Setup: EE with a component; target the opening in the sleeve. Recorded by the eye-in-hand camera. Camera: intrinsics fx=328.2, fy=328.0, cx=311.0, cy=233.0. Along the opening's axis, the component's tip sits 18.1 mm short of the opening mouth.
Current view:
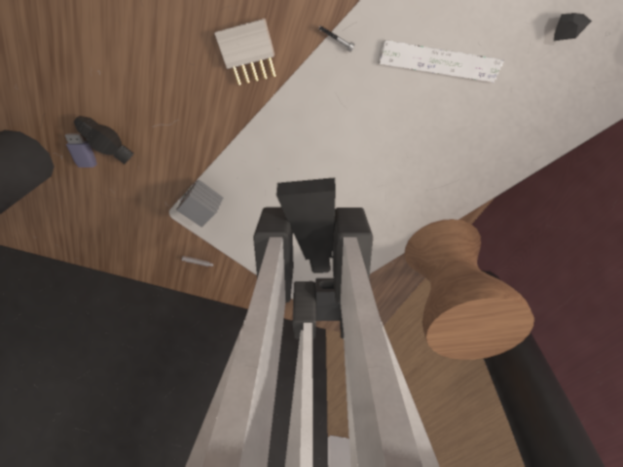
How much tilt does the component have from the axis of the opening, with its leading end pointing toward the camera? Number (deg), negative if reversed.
-9
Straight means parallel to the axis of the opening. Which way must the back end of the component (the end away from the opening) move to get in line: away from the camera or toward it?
Away from the camera
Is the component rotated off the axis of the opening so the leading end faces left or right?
right
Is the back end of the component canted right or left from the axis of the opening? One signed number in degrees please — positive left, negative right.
6
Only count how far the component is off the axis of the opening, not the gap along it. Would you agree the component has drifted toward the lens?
Yes
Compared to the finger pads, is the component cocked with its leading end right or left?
right
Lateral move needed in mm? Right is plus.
4 mm
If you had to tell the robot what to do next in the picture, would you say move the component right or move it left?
I'd say move it right.
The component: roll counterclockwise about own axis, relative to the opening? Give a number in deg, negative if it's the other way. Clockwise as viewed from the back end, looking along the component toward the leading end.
0
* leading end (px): [321, 269]
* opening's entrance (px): [329, 284]
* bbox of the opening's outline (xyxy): [319, 280, 339, 288]
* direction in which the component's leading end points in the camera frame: [0.12, 0.61, 0.79]
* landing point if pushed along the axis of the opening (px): [320, 296]
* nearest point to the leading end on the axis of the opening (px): [331, 257]
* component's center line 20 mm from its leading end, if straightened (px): [322, 233]
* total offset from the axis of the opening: 0.8 cm
